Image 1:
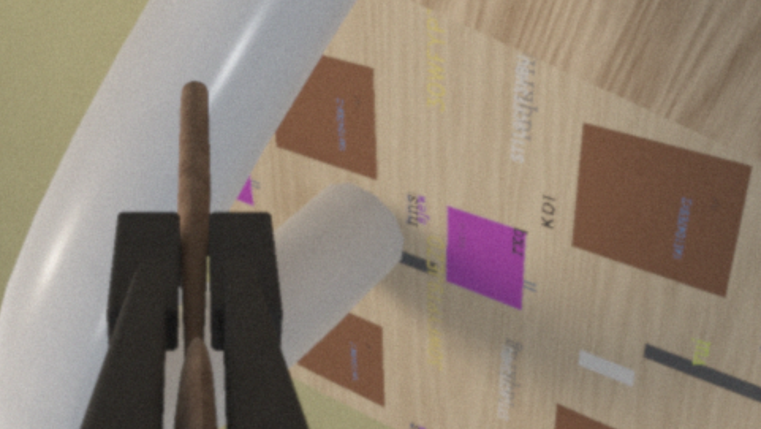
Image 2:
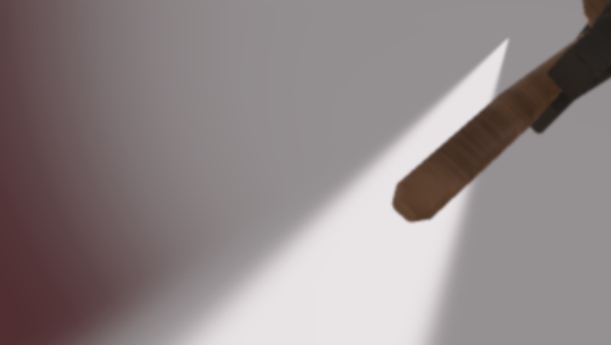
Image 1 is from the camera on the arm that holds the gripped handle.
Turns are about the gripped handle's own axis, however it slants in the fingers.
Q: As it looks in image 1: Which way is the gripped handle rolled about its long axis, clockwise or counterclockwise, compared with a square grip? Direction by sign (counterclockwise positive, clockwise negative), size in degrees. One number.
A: -4
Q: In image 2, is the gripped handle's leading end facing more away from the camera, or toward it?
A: toward
